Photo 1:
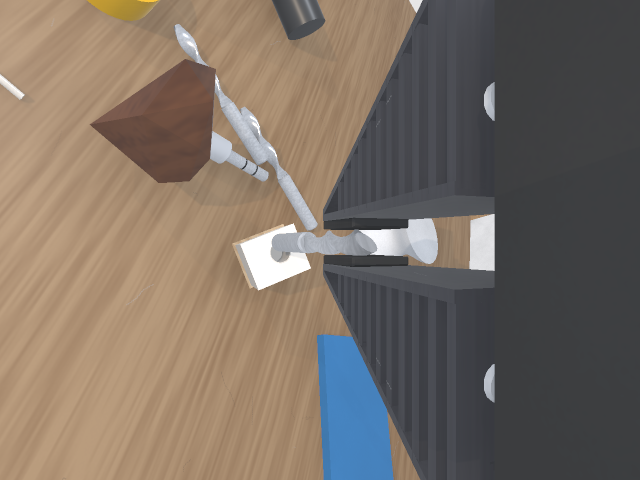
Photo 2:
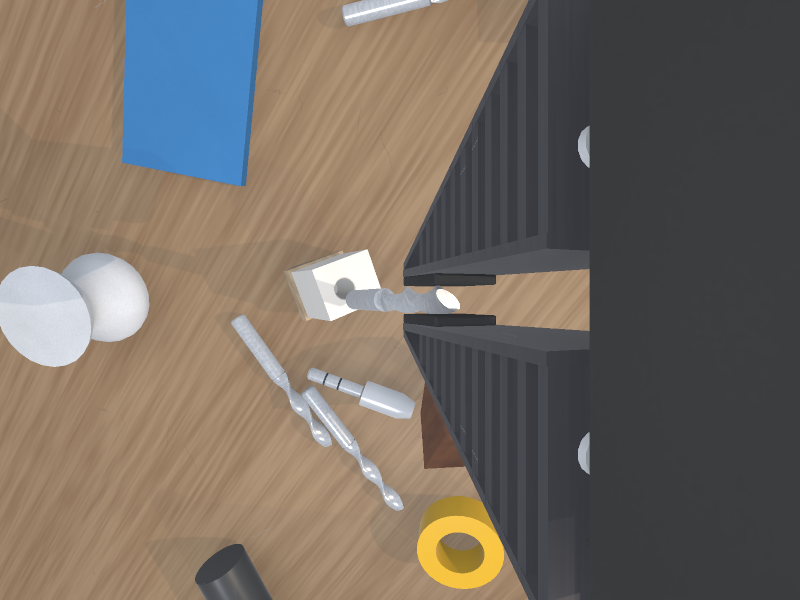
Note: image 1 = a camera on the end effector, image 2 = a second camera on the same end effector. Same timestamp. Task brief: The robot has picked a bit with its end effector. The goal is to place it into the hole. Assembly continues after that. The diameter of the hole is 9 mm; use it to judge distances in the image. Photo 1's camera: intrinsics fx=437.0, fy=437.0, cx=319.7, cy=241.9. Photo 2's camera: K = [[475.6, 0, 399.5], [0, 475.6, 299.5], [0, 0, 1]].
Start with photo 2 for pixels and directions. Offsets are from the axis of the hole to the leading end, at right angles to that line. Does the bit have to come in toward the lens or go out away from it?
in

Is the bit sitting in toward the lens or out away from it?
out

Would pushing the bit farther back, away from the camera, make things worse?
Yes

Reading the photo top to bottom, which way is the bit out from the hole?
Toward the bottom

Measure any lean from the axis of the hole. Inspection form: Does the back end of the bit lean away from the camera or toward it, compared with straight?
The back end leans 7° toward the camera.

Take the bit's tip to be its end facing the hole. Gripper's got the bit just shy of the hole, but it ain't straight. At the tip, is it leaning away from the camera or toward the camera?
Away
